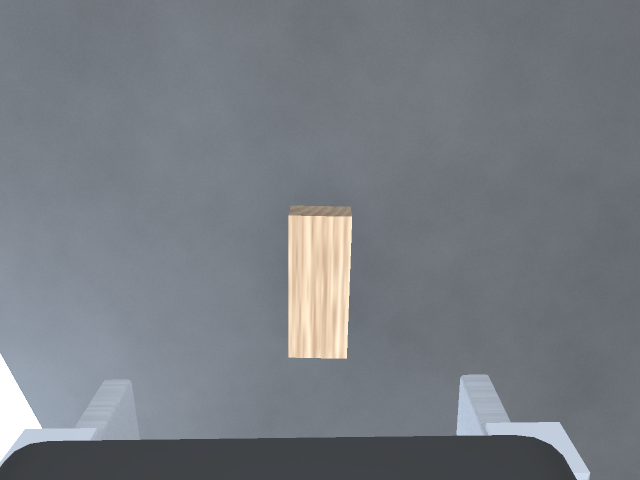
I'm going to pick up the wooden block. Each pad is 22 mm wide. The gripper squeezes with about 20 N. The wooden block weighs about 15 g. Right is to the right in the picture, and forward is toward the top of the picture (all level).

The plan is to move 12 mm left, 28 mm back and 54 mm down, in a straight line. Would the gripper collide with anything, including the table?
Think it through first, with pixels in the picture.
Path of the gripper's tip: (296, 405) to (272, 385)
Height above the table: 91 mm to 36 mm
Nothing is in the way.
Answer: No.

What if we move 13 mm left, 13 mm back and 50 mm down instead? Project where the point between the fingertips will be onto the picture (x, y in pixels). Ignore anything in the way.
(268, 358)

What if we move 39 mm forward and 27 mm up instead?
(289, 332)

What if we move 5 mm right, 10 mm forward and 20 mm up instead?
(312, 416)
